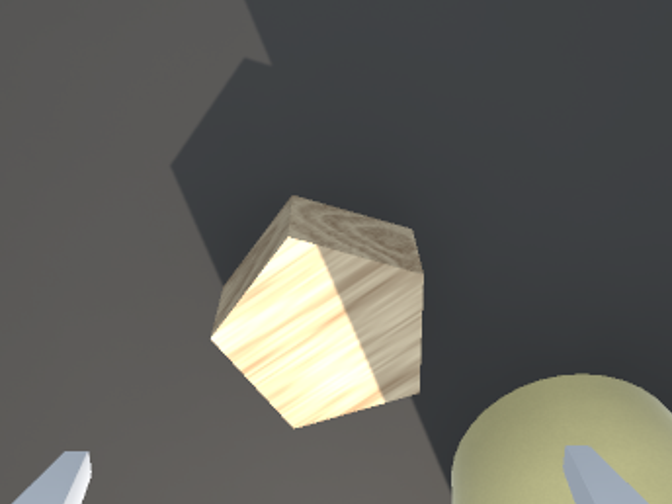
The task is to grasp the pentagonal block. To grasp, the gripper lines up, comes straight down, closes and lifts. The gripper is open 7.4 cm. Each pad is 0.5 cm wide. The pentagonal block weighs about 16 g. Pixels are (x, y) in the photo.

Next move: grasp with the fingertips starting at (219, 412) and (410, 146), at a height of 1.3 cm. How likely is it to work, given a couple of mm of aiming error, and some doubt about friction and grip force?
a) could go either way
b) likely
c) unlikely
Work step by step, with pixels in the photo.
Way in: clear.
The fingers overlap it by 0.8 cm from their tips.
Width at the pads: 3.6 cm
Once gripped, the pads press on it about 20° from head-on.
Weight: about 16 g
Center of mass: (327, 309), 0.7 cm horizontally from the middle of where it's gripped
The pads can hold that.
Answer: b
